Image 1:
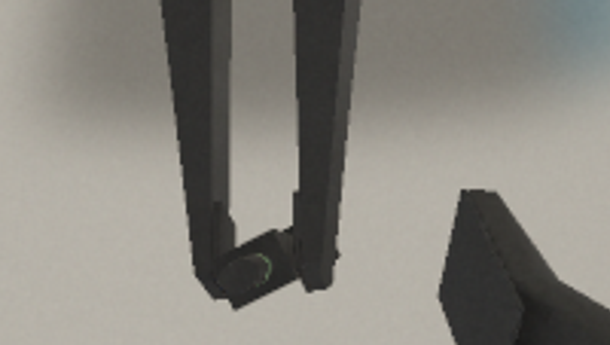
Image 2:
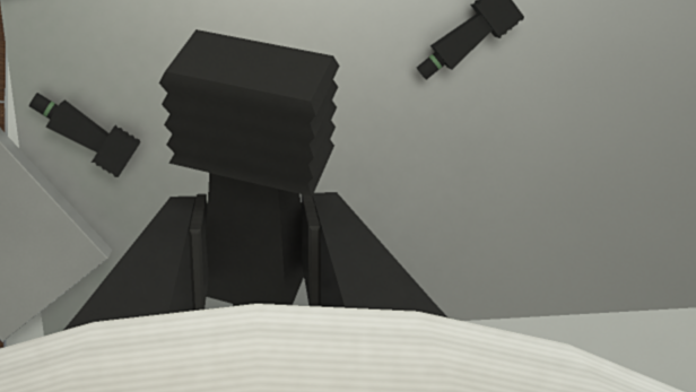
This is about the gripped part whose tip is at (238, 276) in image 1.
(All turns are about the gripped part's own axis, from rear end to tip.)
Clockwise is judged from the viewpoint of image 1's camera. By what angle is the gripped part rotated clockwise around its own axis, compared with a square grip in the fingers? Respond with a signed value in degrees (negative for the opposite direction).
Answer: -21
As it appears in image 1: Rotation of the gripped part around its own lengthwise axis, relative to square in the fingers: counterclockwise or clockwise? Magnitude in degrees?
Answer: counterclockwise, 21 degrees
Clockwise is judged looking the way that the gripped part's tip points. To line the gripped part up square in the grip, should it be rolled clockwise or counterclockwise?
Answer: counterclockwise
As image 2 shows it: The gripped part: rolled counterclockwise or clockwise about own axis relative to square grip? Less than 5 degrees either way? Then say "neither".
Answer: clockwise
